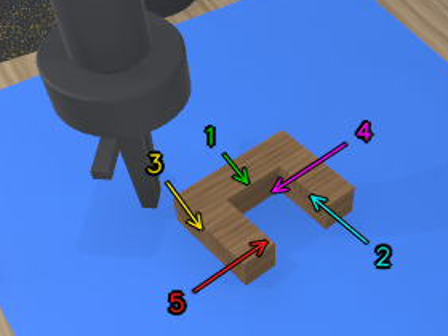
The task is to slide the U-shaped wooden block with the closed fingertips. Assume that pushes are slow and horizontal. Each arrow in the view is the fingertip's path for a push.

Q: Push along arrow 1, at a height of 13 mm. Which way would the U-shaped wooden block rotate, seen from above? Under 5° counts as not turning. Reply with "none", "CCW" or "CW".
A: none
